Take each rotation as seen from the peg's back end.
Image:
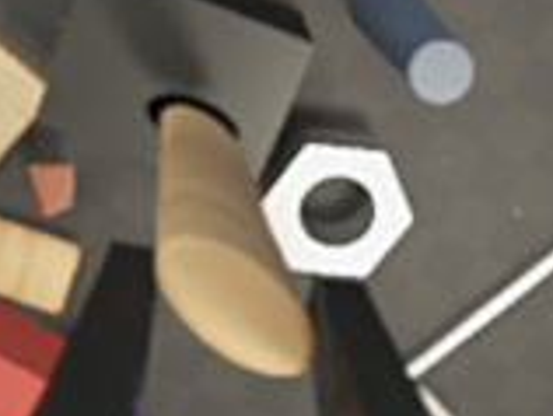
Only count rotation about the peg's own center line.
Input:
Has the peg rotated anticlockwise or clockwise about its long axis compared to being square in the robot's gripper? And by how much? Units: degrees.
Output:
31.9° clockwise
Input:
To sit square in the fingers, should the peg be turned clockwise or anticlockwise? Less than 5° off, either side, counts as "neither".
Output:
anticlockwise
